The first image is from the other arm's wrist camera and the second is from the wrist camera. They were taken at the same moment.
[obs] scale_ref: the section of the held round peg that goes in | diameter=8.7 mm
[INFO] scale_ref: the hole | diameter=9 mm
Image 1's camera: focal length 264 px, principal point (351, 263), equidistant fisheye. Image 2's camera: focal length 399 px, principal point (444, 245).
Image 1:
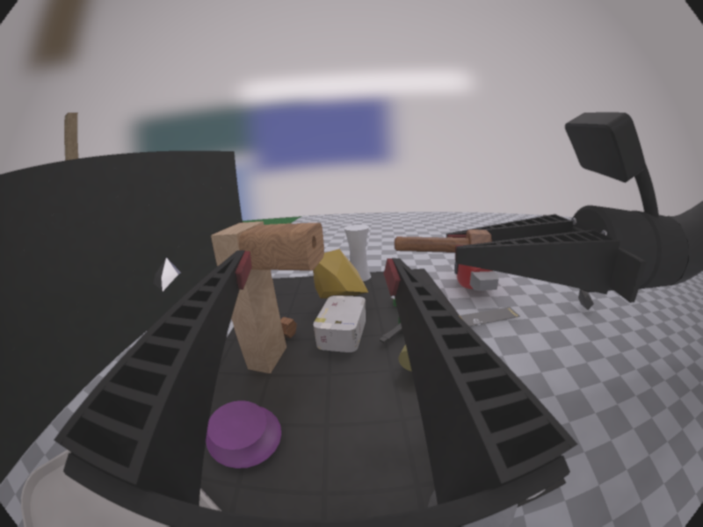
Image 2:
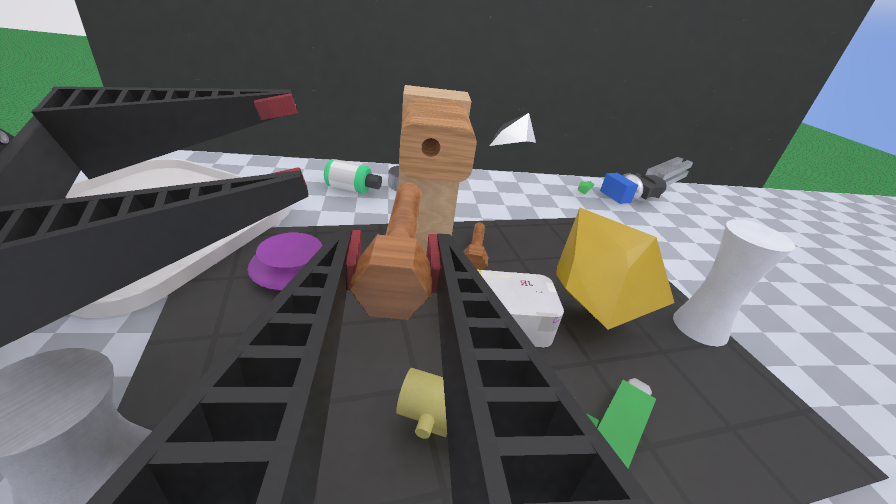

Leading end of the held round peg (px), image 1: (394, 243)
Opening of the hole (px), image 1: (314, 242)
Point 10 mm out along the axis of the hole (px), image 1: (328, 242)
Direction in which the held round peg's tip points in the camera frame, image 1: [-0.97, -0.03, 0.24]
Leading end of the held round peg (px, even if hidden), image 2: (409, 191)
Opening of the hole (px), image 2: (430, 147)
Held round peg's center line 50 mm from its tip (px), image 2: (392, 278)
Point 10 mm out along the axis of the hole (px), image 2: (431, 155)
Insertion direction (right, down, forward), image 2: [-0.04, -0.55, 0.83]
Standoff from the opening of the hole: 52 mm
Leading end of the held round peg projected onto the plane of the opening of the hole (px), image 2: (413, 142)
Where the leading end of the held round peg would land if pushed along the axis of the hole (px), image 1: (309, 244)

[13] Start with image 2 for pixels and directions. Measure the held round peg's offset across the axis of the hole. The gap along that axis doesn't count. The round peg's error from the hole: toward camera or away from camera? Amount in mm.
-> Toward camera, 2 mm.

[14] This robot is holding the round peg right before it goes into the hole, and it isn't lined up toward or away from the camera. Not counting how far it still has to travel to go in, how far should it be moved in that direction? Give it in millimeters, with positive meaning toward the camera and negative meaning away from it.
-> -2 mm

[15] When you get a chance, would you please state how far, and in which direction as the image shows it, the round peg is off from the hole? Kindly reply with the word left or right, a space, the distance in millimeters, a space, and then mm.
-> left 8 mm

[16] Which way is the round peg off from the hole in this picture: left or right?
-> left

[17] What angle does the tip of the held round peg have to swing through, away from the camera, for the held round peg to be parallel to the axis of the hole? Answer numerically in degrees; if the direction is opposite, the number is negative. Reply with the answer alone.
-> 0

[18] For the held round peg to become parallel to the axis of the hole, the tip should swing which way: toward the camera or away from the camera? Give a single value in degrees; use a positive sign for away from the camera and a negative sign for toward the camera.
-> 0
